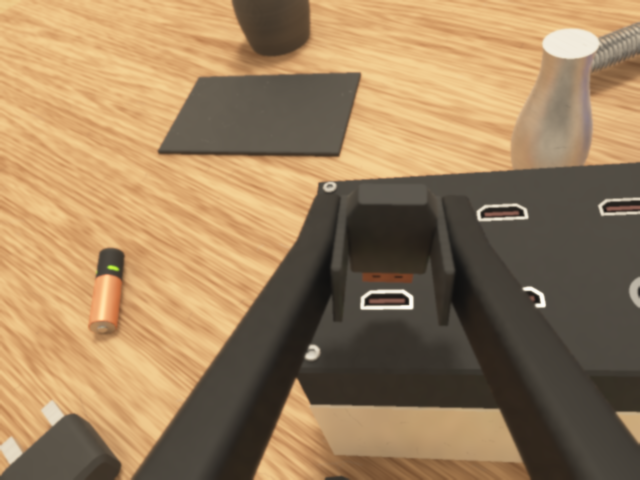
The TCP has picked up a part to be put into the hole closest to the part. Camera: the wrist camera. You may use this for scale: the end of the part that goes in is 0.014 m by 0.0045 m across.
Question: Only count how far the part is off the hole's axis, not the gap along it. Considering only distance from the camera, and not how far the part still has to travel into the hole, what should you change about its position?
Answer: Move it farther from the camera

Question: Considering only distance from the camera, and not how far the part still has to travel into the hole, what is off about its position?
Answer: It is too close to the camera

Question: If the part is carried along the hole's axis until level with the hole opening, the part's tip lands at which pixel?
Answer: (391, 308)

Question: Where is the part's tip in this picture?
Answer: (387, 275)

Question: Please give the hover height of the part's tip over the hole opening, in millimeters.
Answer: 18.5 mm

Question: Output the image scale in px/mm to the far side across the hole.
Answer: 2.7

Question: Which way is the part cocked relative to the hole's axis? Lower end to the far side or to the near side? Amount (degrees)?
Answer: far side, 11°

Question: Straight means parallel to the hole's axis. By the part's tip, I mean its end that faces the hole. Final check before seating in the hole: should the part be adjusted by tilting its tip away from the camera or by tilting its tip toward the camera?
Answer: It should be adjusted by tilting its tip 11° toward the camera.

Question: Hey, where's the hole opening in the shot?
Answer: (386, 299)

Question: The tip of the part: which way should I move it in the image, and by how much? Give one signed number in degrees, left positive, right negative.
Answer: -5°

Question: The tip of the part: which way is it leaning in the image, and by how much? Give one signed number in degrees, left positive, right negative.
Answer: 5°

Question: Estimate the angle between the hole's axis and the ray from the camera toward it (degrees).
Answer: 32°

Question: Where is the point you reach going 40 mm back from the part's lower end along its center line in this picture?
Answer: (391, 202)

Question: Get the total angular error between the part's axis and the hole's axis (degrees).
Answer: 12°
